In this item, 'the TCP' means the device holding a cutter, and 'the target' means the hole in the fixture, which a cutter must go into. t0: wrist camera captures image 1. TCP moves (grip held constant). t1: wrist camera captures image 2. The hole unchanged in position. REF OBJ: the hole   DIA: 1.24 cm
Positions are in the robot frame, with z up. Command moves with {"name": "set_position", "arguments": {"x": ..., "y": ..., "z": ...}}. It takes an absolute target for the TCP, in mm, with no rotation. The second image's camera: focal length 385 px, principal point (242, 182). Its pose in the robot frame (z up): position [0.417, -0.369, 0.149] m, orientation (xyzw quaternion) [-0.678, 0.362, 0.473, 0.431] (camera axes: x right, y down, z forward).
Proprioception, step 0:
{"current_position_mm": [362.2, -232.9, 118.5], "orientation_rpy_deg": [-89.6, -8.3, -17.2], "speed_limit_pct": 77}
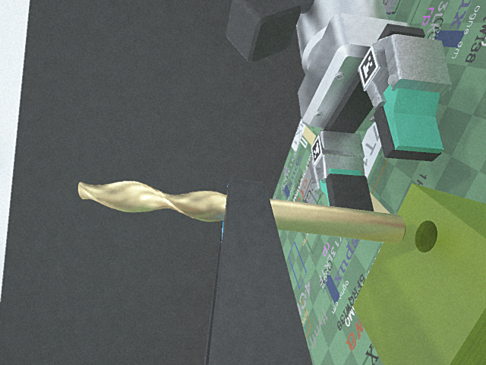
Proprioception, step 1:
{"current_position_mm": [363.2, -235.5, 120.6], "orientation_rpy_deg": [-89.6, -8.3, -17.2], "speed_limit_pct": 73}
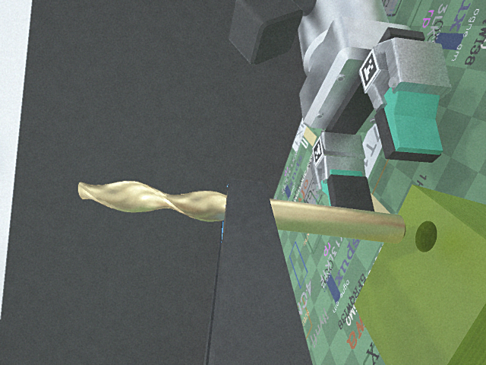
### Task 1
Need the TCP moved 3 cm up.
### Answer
{"name": "set_position", "arguments": {"x": 363.2, "y": -235.5, "z": 150.6}}
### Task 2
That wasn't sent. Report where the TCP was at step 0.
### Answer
[362.2, -232.9, 118.5]
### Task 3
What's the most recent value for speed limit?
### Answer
73%
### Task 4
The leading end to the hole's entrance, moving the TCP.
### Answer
{"name": "set_position", "arguments": {"x": 363.0, "y": -235.5, "z": 109.0}}
